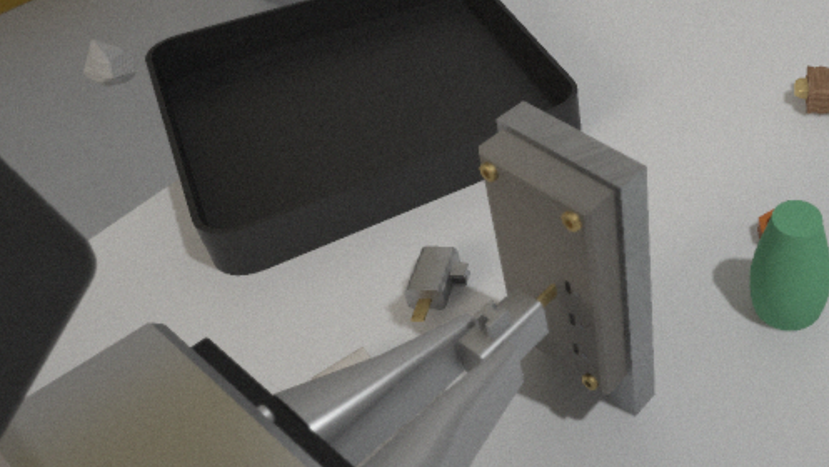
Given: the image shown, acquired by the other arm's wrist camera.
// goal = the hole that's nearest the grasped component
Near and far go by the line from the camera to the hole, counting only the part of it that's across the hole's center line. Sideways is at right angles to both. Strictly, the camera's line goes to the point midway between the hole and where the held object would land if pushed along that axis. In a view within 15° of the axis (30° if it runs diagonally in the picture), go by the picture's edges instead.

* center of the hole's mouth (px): (568, 287)
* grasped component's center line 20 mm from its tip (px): (504, 336)
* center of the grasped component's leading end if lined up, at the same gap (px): (561, 293)
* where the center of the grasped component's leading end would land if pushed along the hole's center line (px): (561, 283)

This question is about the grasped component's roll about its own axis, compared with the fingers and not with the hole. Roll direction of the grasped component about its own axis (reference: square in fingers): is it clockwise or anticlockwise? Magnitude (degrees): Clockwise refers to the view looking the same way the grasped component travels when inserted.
Can't tell exactly from this view: somewhere between 36° clockwise and 8° anticlockwise. I'd look again from closer, or from another side.

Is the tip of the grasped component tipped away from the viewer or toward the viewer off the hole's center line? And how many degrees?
0°

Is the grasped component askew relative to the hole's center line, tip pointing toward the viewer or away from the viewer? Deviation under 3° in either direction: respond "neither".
neither

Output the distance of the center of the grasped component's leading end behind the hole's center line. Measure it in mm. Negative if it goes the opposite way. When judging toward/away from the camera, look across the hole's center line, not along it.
1.4

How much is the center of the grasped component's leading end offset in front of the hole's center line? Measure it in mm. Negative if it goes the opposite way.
-1.4

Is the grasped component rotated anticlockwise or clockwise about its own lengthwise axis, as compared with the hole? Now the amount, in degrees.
Can't tell exactly from this view: somewhere between 10° clockwise and 34° anticlockwise. A closer look or another angle would help.

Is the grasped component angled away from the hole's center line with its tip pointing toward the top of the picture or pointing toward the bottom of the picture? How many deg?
1° up
